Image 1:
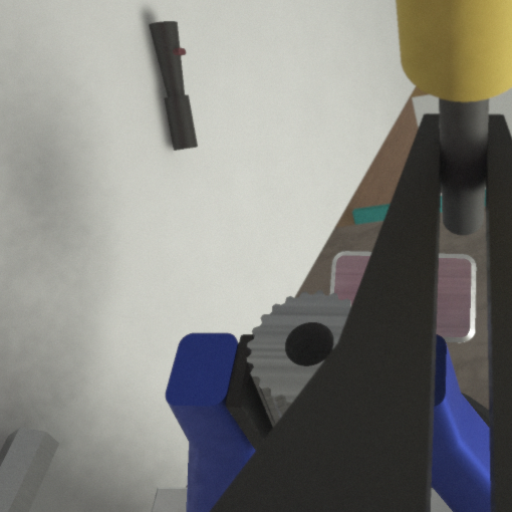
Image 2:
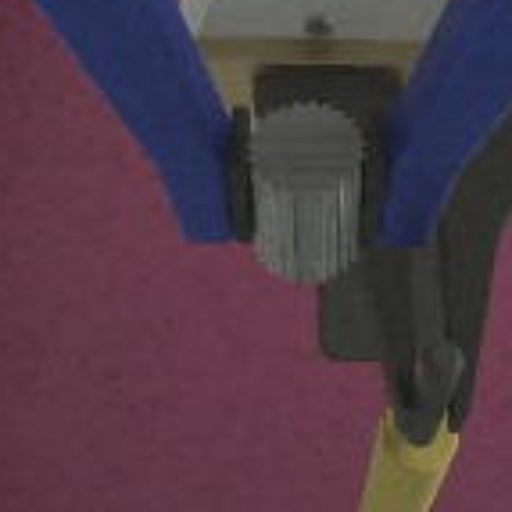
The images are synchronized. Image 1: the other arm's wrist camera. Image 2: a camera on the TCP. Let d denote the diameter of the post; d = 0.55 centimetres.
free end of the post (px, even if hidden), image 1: (462, 222)
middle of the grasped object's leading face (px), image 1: (309, 343)
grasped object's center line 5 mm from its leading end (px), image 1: (314, 363)
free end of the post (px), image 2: (444, 356)
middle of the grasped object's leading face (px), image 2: (307, 239)
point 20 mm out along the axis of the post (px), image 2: (468, 283)
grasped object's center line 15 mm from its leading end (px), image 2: (306, 172)
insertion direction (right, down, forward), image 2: [-0.02, 0.42, 0.91]
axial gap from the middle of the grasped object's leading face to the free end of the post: 1 mm
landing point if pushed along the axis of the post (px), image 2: (307, 243)
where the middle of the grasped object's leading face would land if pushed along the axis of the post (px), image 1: (307, 338)

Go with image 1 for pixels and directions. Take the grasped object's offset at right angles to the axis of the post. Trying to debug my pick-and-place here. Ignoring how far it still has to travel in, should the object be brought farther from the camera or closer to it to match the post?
Farther

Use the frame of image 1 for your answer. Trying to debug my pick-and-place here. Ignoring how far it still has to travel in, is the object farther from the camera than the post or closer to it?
Closer

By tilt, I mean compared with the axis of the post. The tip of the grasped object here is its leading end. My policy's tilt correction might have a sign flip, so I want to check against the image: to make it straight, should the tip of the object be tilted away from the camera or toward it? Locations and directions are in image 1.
The tip should be tilted toward the camera.

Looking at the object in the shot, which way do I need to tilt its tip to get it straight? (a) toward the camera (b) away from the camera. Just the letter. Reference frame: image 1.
a

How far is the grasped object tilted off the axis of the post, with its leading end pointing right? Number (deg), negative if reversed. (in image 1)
2

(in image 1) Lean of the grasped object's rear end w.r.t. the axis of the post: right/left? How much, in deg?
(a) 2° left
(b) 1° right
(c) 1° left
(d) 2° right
a
